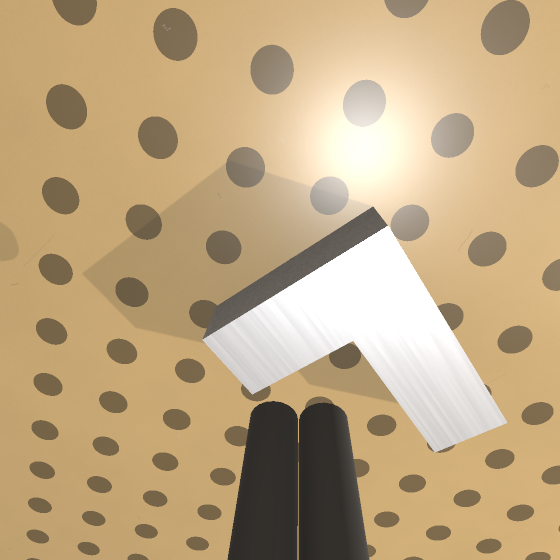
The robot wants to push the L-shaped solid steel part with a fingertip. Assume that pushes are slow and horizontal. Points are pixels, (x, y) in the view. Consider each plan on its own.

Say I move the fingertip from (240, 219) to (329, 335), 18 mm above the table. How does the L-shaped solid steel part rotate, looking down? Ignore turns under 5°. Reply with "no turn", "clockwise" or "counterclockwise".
counterclockwise

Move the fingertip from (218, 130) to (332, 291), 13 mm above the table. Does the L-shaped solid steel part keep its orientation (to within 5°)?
Yes.

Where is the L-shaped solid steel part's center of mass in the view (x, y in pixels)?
(364, 331)

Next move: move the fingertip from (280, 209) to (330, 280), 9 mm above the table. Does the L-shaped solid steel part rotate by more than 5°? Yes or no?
No

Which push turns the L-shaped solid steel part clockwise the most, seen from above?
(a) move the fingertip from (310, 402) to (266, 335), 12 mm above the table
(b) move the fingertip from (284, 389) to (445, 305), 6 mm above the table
(a)
